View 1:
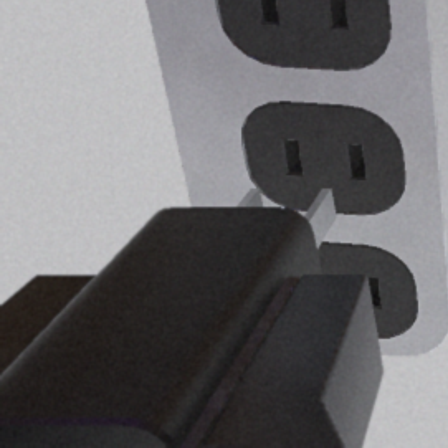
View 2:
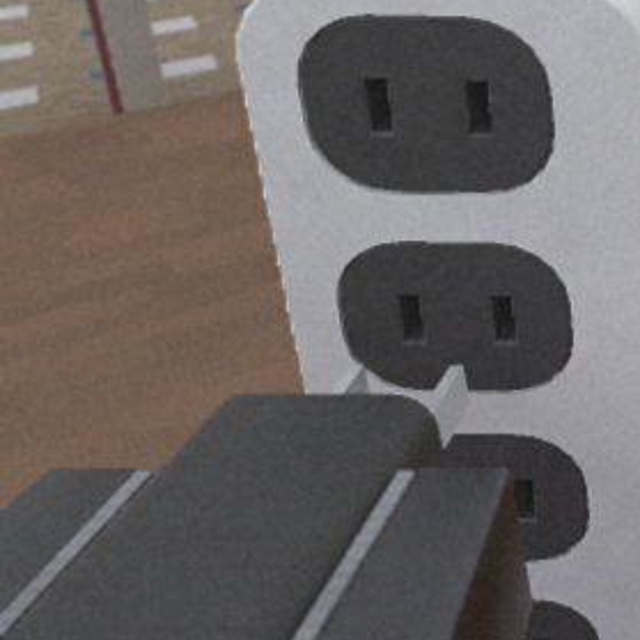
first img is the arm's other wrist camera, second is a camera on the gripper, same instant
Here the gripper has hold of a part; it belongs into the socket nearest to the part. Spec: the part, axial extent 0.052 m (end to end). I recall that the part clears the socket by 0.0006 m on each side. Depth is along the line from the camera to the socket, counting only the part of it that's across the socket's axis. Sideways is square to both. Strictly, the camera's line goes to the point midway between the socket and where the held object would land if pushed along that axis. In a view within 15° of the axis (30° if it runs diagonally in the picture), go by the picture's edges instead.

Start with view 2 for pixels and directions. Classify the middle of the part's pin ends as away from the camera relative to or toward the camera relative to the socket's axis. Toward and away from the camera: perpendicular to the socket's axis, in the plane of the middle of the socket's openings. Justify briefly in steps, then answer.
View 2: leading end at [412, 383], socket at [456, 320]
View 1: leading end at [295, 201], socket at [323, 159]
Let g be the gap along the axis, d the offset away from view 2's camera, and s the offset to the right in view 2
s ≈ -0.6 mm
In view 2 it looks 8.9 mm out along the axis: 0.66 g + 0.76 d = 8.9
In view 1 it looks 8.2 mm out along the axis: 0.69 g - 0.72 d + 0.07 s = 8.2
Solving: g = 12.7 mm, d = 0.7 mm
Final answer: away
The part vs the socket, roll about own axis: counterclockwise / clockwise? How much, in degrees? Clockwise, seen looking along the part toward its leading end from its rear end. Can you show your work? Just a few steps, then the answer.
Across its leading end, its midline runs from [358, 383] to [467, 383]
Matched to the socket, that would run from [357, 381] to [467, 385]
So it's rolled about 2° counterclockwise
Final answer: counterclockwise, 2°
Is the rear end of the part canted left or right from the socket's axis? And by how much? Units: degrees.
left, 2°
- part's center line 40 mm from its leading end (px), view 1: [149, 409]
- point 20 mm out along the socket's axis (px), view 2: [395, 421]
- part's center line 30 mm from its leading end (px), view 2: [276, 582]
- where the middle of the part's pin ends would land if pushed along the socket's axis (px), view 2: [450, 322]
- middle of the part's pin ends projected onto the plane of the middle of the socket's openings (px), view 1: [328, 158]
